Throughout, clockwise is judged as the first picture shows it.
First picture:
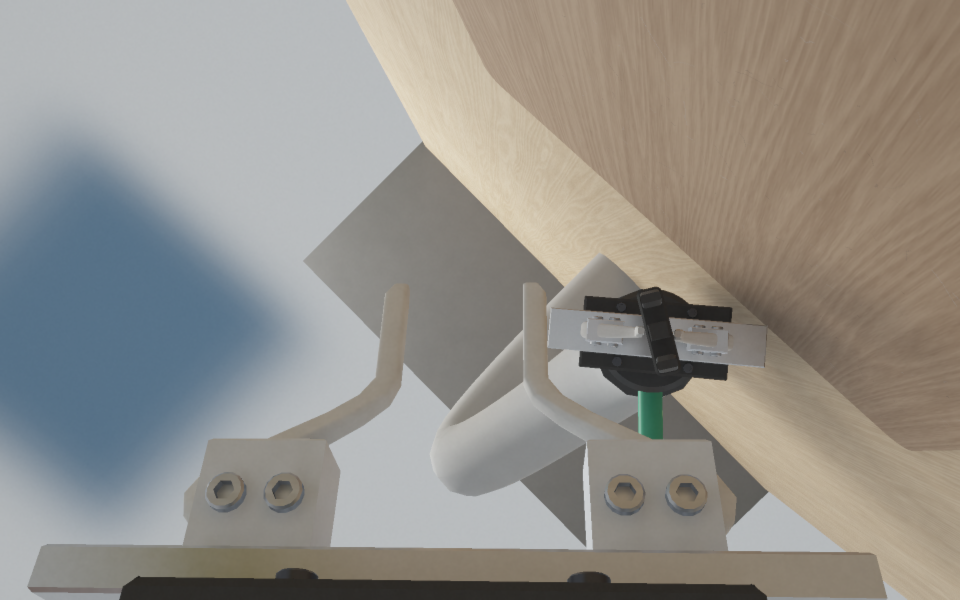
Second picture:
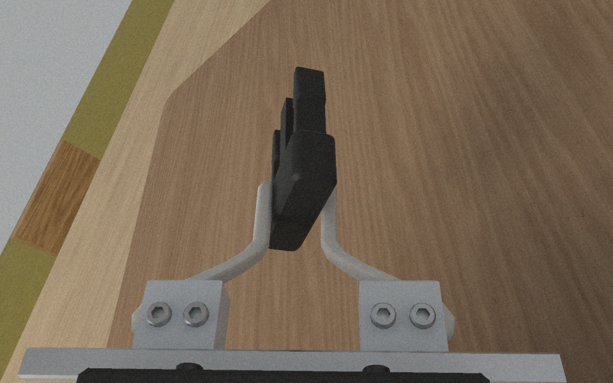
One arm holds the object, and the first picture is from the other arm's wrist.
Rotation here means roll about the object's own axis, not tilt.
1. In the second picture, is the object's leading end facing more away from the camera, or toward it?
away
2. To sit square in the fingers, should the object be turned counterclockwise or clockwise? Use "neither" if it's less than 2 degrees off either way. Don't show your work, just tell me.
clockwise
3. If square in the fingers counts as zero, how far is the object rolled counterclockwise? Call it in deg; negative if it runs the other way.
18
